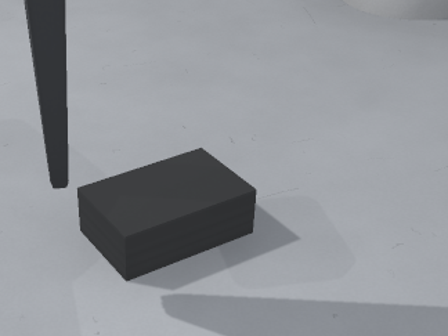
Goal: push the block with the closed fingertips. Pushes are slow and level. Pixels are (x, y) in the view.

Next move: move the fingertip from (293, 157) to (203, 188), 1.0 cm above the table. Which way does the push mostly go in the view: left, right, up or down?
left

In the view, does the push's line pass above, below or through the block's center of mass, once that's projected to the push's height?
Through it

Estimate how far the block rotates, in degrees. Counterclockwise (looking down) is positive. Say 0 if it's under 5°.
0
